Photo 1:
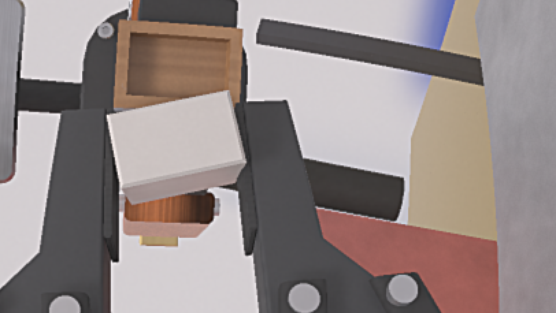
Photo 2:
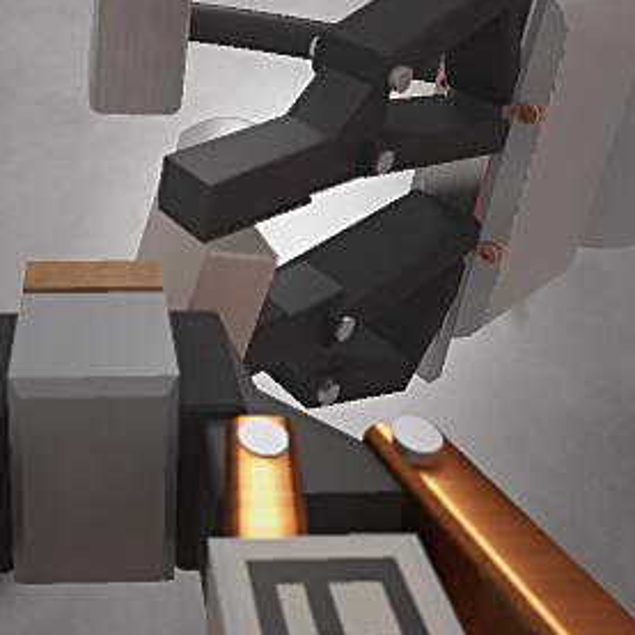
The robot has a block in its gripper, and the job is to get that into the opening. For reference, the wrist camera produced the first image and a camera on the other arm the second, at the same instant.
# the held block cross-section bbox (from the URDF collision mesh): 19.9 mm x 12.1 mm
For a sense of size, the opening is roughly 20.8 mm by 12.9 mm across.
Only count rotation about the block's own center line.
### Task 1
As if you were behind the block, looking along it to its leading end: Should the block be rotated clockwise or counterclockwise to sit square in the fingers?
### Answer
clockwise
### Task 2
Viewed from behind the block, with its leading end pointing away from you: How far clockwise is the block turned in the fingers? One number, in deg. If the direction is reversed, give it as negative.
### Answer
-9
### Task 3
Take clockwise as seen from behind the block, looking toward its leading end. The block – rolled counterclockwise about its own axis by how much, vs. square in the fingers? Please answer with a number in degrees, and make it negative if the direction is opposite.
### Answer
9
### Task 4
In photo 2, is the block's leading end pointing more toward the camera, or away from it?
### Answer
toward
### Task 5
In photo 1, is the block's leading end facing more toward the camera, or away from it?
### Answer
away
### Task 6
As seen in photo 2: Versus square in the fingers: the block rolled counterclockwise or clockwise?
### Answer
clockwise
